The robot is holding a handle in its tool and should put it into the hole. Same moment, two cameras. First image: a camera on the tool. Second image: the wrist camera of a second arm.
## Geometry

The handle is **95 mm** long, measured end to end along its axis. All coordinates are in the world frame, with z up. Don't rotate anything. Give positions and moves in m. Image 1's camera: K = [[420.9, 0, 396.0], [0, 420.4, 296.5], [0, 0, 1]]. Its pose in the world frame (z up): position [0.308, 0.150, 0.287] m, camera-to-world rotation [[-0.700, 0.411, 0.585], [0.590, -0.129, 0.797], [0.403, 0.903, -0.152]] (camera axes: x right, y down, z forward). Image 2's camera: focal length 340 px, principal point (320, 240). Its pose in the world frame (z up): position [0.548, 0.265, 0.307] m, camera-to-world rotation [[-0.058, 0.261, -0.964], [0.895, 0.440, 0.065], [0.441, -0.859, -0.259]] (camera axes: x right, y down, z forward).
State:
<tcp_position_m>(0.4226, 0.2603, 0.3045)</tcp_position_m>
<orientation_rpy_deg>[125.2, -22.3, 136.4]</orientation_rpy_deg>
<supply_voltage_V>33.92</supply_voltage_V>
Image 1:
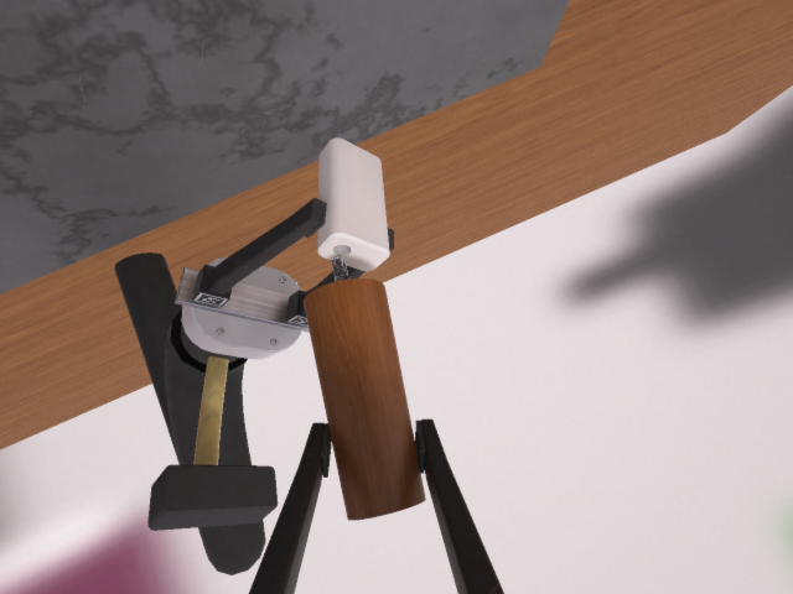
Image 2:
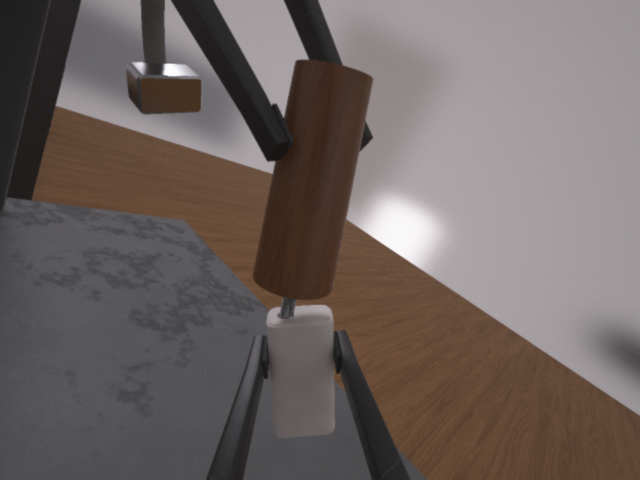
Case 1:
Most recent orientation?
[125.2, -22.3, 136.4]
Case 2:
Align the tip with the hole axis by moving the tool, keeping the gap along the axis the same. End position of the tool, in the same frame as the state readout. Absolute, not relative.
(0.4188, 0.2595, 0.3041)
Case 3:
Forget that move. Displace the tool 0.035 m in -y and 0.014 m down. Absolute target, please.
(0.4226, 0.2253, 0.2905)
